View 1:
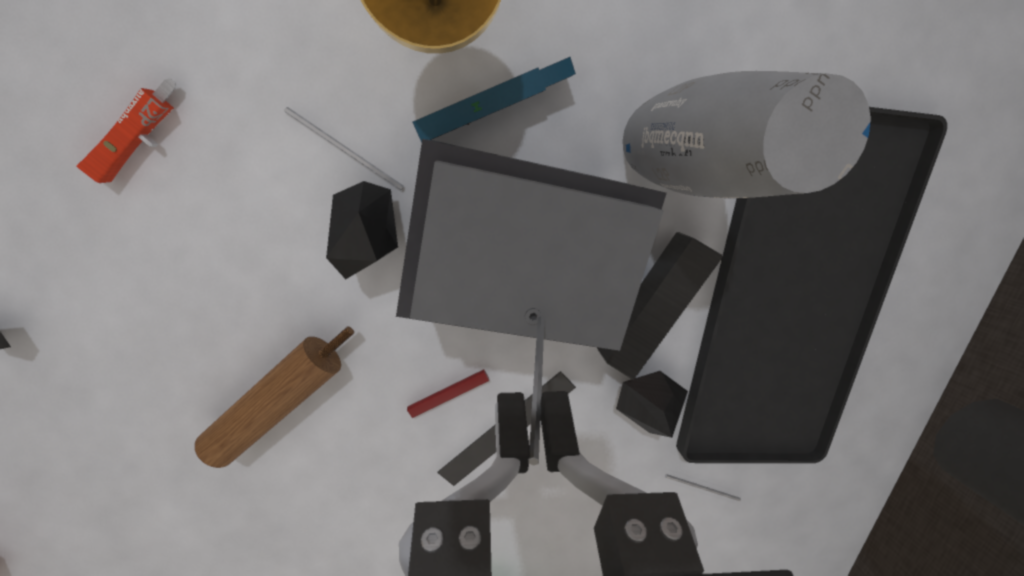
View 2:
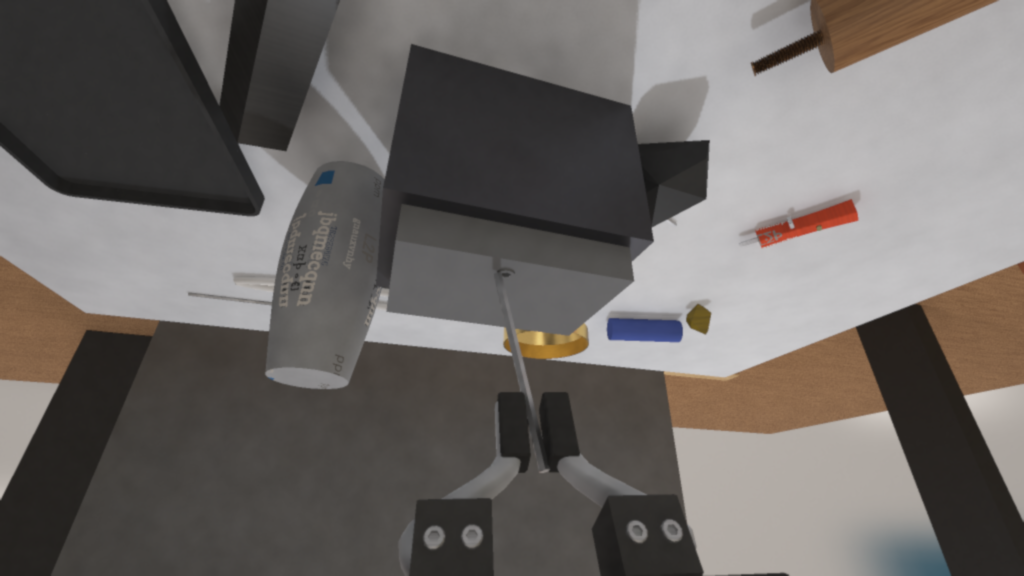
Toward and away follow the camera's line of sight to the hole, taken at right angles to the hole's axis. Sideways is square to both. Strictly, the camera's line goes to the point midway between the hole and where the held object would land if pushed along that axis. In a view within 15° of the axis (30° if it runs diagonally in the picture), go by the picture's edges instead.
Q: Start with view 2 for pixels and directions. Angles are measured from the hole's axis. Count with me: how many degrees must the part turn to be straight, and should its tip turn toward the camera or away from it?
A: 10 degrees, toward the camera.
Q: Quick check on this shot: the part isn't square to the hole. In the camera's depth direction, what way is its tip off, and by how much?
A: Away from the camera, 10°
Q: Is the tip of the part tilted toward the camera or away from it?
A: away
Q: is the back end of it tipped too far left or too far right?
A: right
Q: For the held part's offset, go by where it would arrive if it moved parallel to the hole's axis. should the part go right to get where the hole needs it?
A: yes
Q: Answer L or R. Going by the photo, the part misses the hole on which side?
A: L
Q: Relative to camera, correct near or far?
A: Far
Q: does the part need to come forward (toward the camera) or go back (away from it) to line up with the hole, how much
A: back, 1.2 mm
